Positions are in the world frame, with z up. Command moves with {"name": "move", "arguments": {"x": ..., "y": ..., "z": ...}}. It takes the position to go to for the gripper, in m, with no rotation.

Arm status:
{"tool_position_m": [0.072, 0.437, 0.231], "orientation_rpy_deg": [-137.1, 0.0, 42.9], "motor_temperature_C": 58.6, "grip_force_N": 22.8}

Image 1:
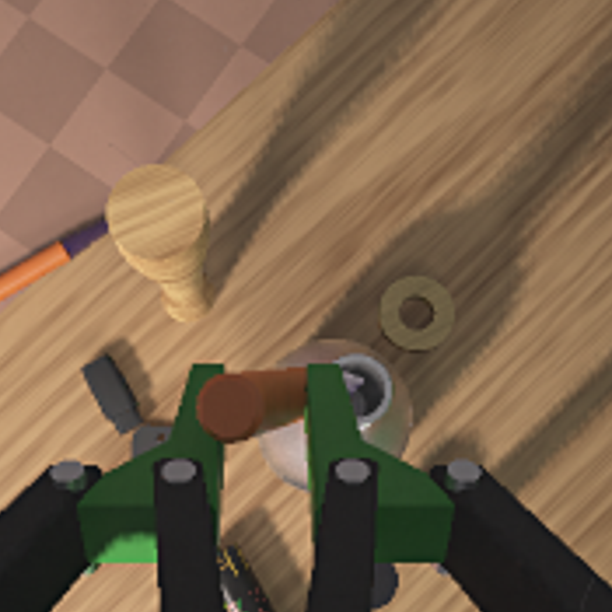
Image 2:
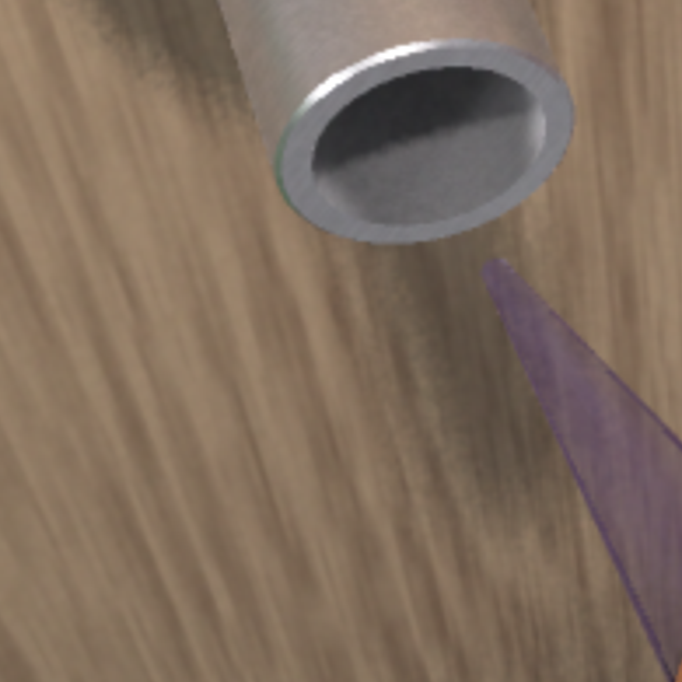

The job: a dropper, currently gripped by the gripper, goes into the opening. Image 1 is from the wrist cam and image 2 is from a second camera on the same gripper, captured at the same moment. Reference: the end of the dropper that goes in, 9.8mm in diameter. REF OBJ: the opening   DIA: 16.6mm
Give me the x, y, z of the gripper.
[0.072, 0.437, 0.231]
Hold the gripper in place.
{"name": "move", "arguments": {"x": 0.072, "y": 0.437, "z": 0.231}}
